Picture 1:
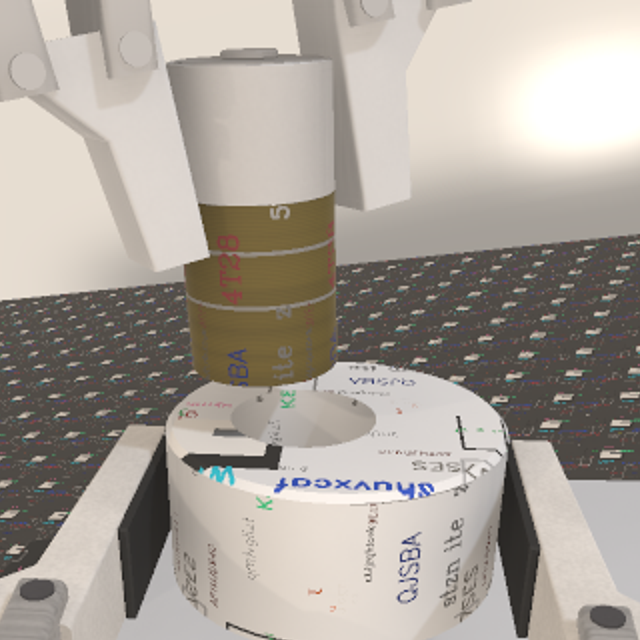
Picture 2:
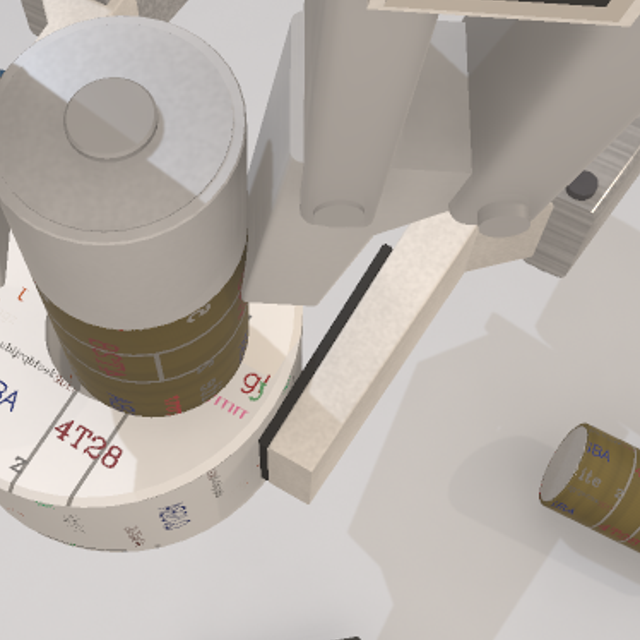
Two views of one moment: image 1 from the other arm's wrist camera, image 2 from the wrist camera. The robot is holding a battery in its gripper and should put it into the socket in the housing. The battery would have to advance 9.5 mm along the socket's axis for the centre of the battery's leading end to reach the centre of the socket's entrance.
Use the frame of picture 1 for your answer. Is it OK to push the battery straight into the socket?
No. Swing the battery's tail end 2° to the right, pivoting on its tip. Move the battery 7.0 mm to the right and 2.8 mm toward the viewer. Then push it straight in.
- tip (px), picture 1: [264, 362]
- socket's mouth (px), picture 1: [303, 416]
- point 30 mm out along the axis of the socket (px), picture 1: [305, 252]
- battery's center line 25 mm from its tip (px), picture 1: [257, 221]
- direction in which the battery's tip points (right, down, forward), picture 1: [0.02, 0.89, 0.45]
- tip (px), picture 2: [156, 330]
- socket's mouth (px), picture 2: [131, 323]
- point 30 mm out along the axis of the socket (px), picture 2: [97, 221]
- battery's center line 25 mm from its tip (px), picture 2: [137, 245]
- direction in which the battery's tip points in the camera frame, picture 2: [0.09, 0.35, 0.93]
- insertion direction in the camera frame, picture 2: [0.13, 0.36, 0.92]
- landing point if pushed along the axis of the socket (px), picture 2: [163, 356]
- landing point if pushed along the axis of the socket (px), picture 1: [265, 410]
